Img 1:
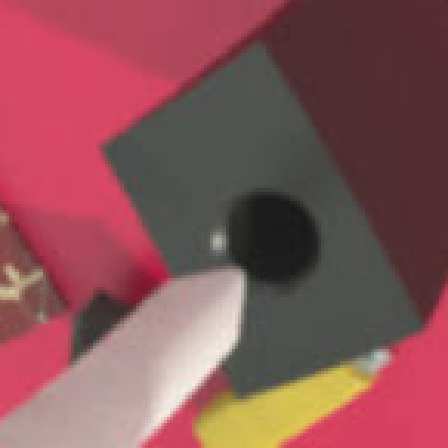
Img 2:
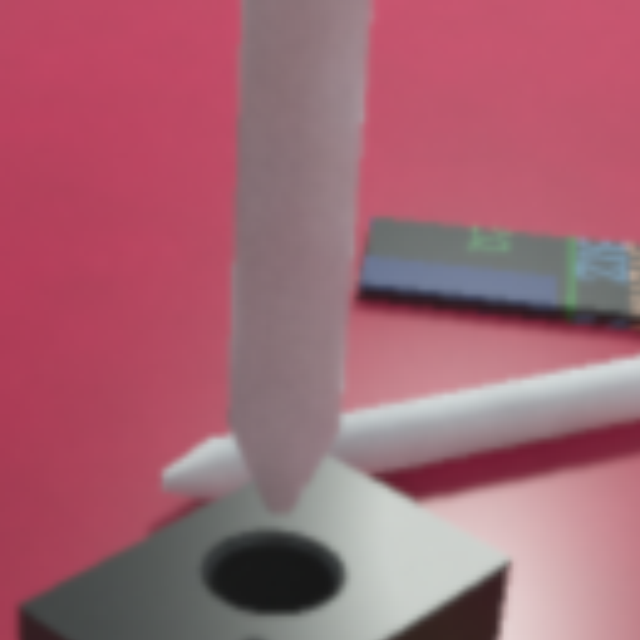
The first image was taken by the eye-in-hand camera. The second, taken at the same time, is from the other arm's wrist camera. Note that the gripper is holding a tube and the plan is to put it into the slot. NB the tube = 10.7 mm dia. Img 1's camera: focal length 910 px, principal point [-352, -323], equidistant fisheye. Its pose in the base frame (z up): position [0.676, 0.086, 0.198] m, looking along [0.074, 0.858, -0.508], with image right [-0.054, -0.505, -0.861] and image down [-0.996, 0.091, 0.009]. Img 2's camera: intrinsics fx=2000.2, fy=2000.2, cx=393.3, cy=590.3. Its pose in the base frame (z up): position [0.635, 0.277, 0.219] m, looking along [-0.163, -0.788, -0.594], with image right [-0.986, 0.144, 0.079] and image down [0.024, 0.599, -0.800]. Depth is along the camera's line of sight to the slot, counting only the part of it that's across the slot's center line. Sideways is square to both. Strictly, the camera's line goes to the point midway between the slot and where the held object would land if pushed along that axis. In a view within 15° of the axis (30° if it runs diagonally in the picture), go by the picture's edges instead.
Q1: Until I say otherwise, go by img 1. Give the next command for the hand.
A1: It's lined up and straight, so guide it straight in.
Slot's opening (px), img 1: [266, 243]
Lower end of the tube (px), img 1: [233, 277]
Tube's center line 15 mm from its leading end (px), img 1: [166, 347]
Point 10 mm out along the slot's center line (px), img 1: [228, 285]
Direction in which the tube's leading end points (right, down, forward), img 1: [0.86, -0.01, 0.51]
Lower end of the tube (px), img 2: [279, 507]
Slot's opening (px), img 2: [273, 571]
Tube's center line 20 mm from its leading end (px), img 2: [289, 325]
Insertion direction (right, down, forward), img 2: [-0.08, 0.80, 0.59]
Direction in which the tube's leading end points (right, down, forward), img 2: [-0.08, 0.80, 0.59]
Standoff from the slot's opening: 8.0 mm
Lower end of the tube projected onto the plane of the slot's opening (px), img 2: [275, 573]
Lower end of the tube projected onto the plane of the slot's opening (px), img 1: [263, 244]
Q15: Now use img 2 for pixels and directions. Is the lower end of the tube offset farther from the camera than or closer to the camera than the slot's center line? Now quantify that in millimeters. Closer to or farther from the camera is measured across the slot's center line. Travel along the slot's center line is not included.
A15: 0.3 mm closer
